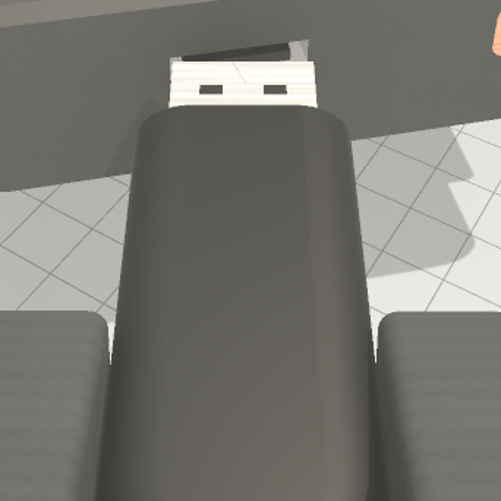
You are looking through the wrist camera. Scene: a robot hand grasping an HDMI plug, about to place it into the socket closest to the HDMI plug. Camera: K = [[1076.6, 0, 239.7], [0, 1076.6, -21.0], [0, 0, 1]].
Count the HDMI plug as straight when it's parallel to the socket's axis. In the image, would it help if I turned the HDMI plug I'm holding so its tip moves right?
No
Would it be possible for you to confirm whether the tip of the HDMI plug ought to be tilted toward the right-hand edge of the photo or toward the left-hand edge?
It ought to be tilted toward the left-hand edge.
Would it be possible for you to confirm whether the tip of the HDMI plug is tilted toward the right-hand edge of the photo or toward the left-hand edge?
It is tilted toward the right-hand edge.
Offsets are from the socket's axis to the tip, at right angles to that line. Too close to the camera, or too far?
Too close.
